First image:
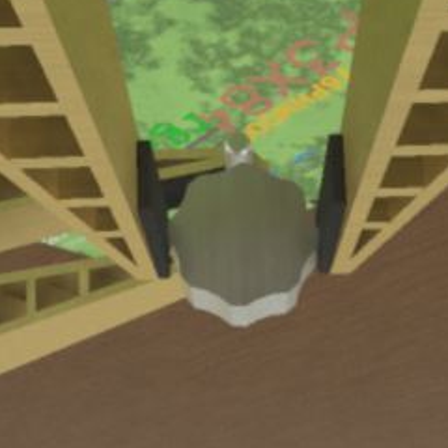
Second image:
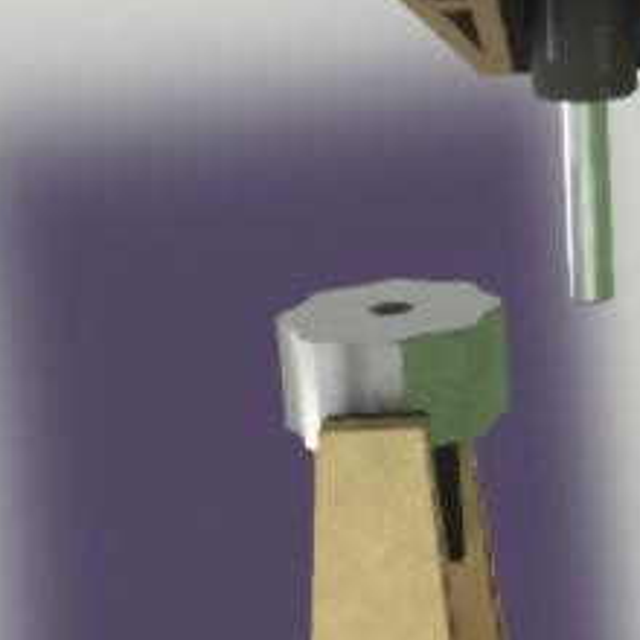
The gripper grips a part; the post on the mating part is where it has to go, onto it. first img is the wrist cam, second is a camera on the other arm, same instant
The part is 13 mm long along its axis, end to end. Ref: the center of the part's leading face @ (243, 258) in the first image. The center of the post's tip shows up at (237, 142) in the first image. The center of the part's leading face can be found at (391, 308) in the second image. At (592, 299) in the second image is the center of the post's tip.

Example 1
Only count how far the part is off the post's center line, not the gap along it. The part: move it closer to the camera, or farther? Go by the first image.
Farther
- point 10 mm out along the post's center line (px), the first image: (237, 118)
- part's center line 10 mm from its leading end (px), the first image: (243, 240)
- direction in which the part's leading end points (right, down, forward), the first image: [0.00, 0.19, 0.98]
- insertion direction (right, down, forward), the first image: [0.00, 0.19, 0.98]
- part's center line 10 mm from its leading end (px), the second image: (397, 387)
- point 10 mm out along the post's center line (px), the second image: (595, 378)
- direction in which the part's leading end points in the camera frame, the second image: [-0.04, -0.98, -0.22]
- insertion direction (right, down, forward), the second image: [-0.03, -0.97, -0.22]
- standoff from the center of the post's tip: 0.3 mm
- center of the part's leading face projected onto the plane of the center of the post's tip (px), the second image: (391, 306)
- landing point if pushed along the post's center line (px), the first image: (243, 259)
